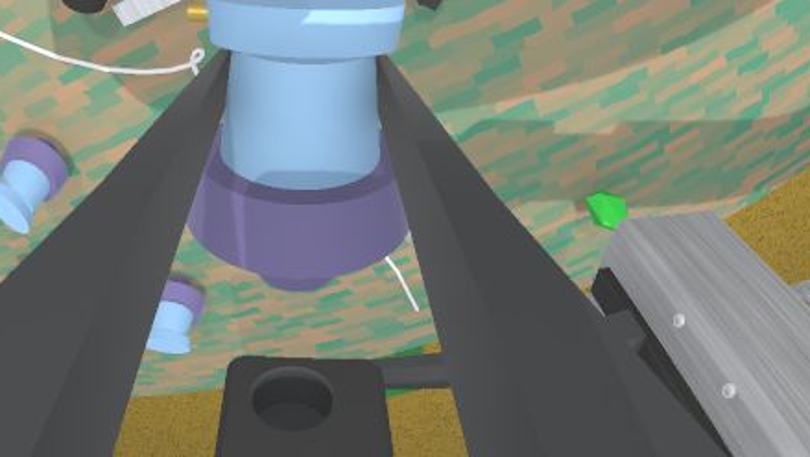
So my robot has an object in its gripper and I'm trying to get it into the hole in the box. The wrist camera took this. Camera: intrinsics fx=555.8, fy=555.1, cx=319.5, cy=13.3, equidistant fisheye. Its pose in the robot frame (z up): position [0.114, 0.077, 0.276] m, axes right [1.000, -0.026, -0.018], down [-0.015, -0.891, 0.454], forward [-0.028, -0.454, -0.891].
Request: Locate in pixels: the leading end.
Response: (296, 266)
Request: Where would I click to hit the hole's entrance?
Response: (292, 397)
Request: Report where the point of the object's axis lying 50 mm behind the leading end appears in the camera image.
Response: (302, 75)
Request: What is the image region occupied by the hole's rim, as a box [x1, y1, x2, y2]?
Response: [252, 368, 332, 428]
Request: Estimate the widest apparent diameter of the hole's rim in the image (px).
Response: 80 px
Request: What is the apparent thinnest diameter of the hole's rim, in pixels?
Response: 60 px
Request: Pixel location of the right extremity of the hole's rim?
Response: (332, 398)
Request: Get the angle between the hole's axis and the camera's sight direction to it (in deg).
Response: 36 degrees
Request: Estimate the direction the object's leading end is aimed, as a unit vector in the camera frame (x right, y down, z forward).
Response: [-0.04, 0.97, 0.22]
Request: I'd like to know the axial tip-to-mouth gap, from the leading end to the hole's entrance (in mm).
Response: 38 mm
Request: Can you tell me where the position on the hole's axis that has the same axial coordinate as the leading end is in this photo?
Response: (296, 302)
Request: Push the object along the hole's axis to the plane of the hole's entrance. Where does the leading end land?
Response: (293, 362)
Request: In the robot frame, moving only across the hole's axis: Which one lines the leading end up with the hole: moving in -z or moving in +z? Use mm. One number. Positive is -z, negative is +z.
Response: -13
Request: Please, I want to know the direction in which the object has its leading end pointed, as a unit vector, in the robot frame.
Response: [-0.06, -0.97, 0.25]
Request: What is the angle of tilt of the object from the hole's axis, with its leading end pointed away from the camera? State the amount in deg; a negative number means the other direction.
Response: -2
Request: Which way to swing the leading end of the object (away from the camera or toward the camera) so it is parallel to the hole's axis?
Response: away
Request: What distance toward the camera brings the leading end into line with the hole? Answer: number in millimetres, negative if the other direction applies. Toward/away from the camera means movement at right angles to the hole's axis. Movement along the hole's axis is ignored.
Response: 13
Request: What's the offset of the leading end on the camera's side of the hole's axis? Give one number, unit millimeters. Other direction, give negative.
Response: -13
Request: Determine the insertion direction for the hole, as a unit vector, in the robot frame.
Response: [-0.07, -0.97, 0.22]
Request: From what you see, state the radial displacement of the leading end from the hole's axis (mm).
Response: 13 mm
